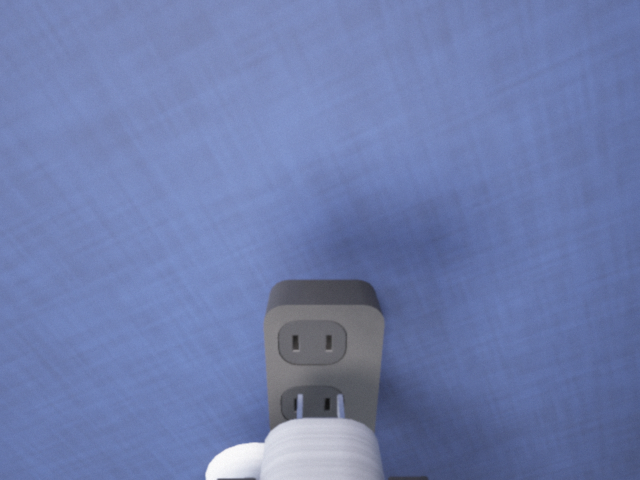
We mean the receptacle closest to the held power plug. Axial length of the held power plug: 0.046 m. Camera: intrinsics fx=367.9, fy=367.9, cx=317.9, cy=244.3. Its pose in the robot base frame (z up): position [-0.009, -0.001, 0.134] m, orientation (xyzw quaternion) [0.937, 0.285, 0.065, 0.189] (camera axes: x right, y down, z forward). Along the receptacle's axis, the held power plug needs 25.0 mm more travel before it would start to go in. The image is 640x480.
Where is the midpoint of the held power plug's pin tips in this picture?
(320,400)
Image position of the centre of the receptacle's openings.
(312,343)
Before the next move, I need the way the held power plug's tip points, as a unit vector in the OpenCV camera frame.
[-0.01, -0.39, 0.92]
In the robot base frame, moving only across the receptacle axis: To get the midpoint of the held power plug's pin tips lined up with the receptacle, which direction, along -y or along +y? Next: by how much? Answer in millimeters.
+y, 1 mm
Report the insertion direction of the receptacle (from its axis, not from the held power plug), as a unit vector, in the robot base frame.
[0.00, 0.00, -1.00]
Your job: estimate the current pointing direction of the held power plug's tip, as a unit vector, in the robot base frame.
[0.00, 0.00, -1.00]
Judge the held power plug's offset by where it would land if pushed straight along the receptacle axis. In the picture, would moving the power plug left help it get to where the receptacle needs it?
Yes
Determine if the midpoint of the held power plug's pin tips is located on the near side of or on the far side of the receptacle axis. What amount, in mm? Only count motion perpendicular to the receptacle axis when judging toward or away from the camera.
Far side, 3 mm
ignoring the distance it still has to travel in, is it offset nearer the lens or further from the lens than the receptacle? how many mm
further from the lens, 3 mm
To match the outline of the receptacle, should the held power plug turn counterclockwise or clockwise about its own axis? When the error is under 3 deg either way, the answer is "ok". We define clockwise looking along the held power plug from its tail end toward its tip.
ok
